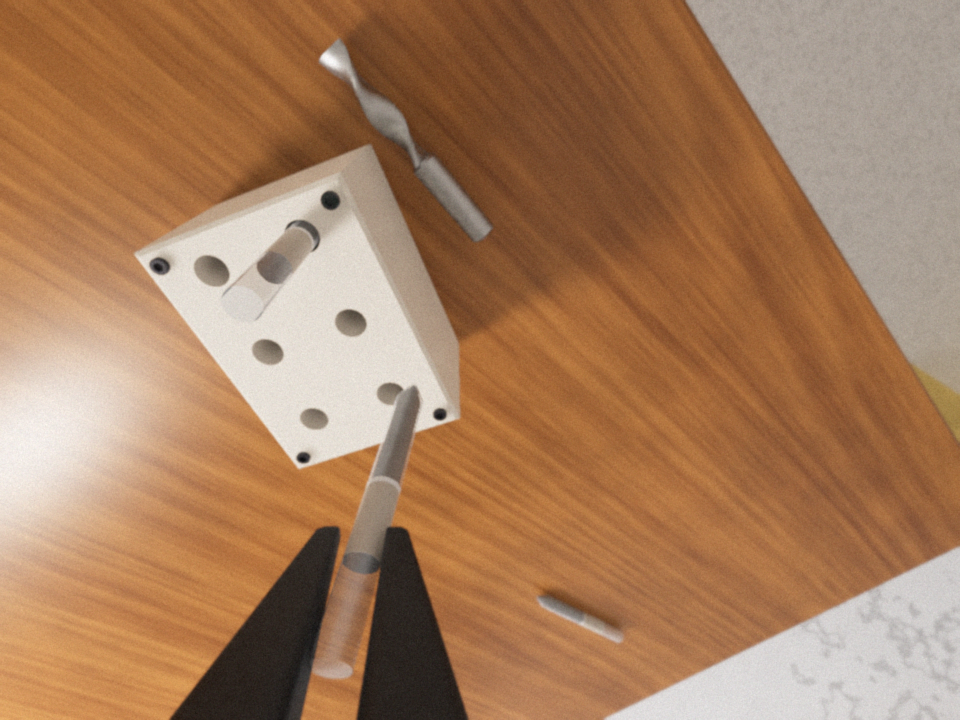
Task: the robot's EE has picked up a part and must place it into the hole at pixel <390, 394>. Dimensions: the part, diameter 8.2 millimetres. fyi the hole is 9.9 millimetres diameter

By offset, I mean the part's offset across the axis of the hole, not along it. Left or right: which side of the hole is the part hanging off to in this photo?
right

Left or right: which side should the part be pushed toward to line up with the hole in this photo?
left

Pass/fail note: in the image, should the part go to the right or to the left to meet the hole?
To the left

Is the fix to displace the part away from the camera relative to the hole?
Yes

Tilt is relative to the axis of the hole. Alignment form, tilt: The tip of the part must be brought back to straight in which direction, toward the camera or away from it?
The tip must be brought back 5° away from the camera.

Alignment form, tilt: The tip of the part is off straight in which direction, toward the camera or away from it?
The tip is off straight by 5° toward the camera.

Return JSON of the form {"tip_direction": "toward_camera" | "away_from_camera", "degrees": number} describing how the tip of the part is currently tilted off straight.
{"tip_direction": "toward_camera", "degrees": 5}

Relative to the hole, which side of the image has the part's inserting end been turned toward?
Right

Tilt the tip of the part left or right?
Left

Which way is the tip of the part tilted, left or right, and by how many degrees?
Right, 6 degrees
